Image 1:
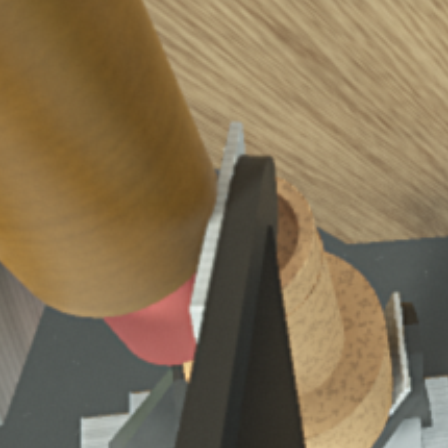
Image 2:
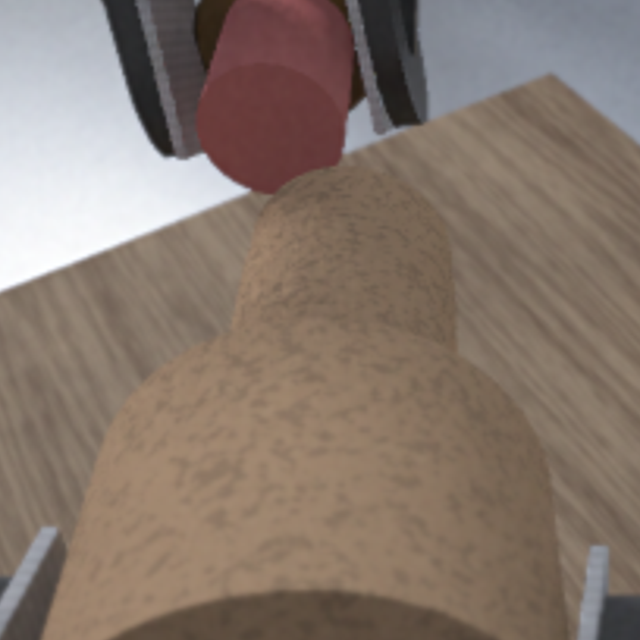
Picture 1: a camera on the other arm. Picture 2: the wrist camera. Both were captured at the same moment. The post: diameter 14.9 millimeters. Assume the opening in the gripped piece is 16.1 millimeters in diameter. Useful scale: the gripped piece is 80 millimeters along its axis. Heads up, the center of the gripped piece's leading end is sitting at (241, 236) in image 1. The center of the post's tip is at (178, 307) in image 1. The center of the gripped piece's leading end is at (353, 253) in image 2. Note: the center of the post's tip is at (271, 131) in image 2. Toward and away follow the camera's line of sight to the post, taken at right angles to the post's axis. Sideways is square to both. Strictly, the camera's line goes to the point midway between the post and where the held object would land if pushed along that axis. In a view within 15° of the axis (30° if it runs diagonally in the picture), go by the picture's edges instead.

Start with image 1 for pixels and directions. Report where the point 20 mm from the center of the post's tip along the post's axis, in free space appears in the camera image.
(209, 353)
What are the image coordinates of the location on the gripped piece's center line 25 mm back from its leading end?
(267, 298)
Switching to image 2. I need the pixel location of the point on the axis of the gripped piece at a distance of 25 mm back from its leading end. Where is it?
(344, 371)
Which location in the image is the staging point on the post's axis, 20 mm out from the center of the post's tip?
(255, 211)
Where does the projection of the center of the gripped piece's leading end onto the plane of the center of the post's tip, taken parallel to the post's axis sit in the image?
(355, 227)
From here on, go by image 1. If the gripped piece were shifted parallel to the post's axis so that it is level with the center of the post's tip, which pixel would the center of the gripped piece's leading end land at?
(232, 217)
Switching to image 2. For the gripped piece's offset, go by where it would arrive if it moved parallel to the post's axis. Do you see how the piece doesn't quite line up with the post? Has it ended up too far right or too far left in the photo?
It's ended up too far right.
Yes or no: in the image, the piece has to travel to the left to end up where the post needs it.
Yes
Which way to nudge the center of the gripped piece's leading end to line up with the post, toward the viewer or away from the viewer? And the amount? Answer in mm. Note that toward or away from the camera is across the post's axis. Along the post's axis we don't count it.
9.5 mm toward
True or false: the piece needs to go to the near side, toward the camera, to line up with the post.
True
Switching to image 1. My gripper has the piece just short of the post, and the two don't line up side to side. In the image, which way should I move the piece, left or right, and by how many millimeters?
Left, 11.3 mm
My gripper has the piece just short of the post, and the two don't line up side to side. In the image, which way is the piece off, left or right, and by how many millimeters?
Right, 11.3 mm
